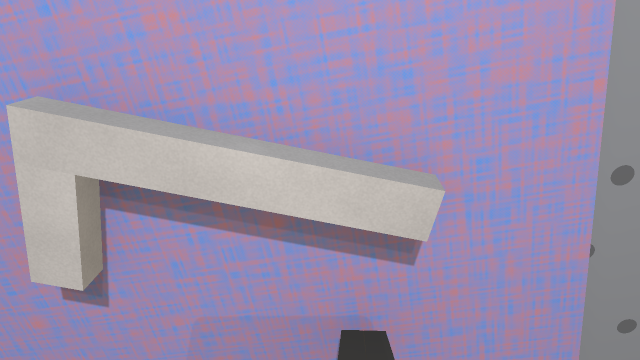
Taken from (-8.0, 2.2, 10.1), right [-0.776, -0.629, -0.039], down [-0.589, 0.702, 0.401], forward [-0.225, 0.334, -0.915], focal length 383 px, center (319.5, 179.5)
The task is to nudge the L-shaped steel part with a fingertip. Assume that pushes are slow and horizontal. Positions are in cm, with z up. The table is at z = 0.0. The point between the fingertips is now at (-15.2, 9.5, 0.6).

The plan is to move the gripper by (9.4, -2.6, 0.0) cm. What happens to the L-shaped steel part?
It slides, and turns counterclockwise by about 30° (seen from above).
